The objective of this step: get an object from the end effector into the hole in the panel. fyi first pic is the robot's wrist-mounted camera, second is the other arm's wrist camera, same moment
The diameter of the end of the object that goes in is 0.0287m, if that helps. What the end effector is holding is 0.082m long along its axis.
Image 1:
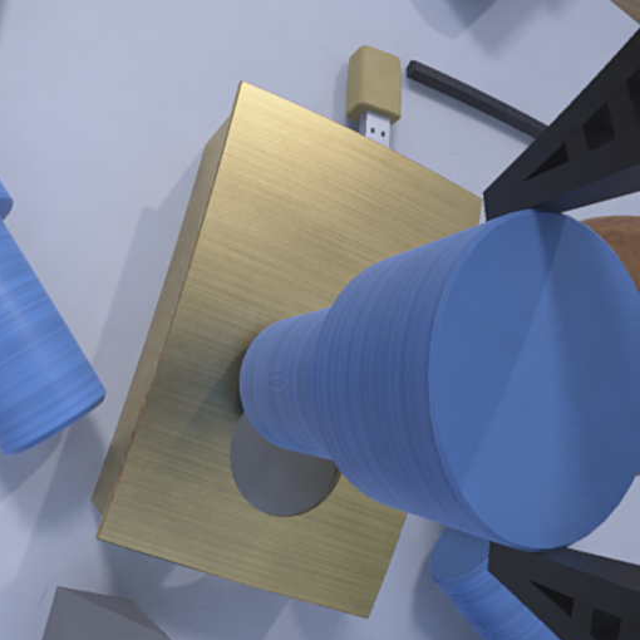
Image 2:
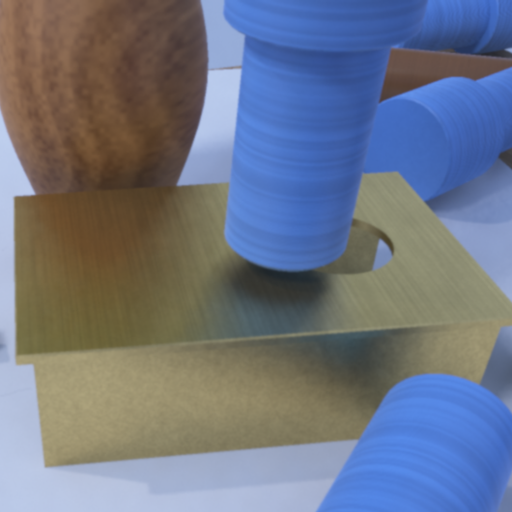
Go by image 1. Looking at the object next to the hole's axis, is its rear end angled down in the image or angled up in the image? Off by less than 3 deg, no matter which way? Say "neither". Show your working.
Tip at [298, 383]
50 mm back along its center line: [419, 382]
If it were straight, that would be at [427, 382]
The difference has a component of 1.2 px down in the image
At about 6.68 px/mm, that's 1.2 / 6.68 = 0.2 mm
Its rear end leans asin(0.2 / 50) = 0° that way
Final answer: neither
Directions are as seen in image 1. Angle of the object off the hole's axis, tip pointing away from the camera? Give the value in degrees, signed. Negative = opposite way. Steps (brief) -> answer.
Tip at [298, 383]
50 mm back along its center line: [419, 382]
If it were straight, that would be at [427, 382]
The difference has a component of 8.5 px toward the camera
At about 5.2 px/mm, that's 8.5 / 5.2 = 1.6 mm
Its rear end leans asin(1.6 / 50) = 2° that way, so its tip points away from the camera
Final answer: 2
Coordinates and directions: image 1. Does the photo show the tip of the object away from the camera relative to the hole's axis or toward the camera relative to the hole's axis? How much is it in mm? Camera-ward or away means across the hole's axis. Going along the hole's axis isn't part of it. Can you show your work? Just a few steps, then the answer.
Image 1: tip at [298, 383], hole at [290, 452]
Image 2: tip at [284, 240], hole at [333, 242]
Let g be the gap along the axis, d the offset away from image 1's camera, and s the offset downward in image 1
s ≈ -15.3 mm
In image 1 it looks -1.3 mm out along the axis: 0.41 g + 0.91 d + 0.11 s = -1.3
In image 2 it looks -1.1 mm out along the axis: 0.87 g + 0.4 d + 0.29 s = -1.1
Solving: g = 4.6 mm, d = -1.6 mm
Final answer: 1.6 mm toward
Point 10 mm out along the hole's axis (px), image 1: [308, 457]
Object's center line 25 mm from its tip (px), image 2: [300, 142]
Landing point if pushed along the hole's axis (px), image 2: [281, 257]
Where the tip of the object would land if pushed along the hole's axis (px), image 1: [290, 383]
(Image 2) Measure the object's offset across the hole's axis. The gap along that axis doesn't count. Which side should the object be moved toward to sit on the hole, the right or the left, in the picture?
right
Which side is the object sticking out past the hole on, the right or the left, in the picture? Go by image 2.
left
